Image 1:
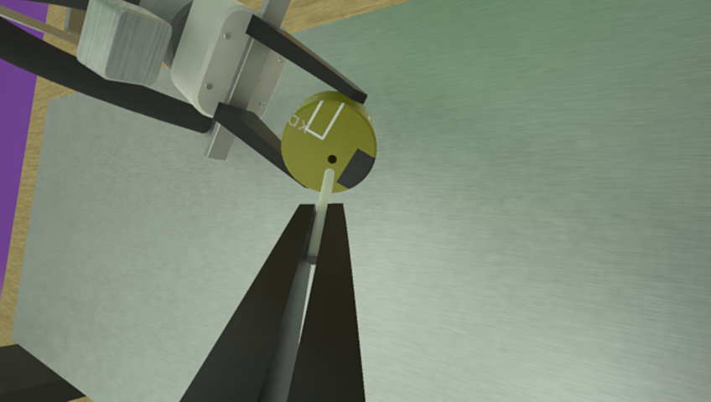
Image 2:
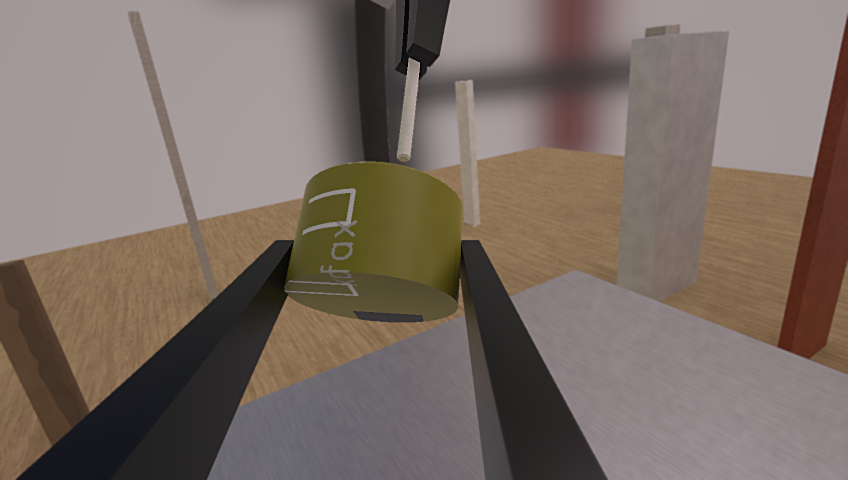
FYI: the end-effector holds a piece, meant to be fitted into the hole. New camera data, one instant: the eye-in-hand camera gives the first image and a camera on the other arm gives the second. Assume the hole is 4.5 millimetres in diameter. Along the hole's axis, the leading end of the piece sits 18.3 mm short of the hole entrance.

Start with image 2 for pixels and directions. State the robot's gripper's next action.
It's lined up and straight, so slide it straight in.
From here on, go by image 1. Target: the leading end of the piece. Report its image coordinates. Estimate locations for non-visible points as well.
[329, 172]
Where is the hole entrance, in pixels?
[332, 159]
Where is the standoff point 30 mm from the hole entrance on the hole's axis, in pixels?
[328, 182]
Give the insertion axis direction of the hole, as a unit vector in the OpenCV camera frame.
[0.00, -0.42, 0.91]
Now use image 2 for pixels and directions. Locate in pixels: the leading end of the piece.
[403, 159]
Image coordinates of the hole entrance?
[397, 209]
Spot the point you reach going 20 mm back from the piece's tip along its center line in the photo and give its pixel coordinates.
[408, 109]
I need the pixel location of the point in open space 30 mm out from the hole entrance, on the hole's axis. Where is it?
[406, 129]
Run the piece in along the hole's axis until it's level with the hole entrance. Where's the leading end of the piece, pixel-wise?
[397, 209]
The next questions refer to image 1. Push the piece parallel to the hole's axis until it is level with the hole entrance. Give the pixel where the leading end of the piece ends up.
[332, 159]
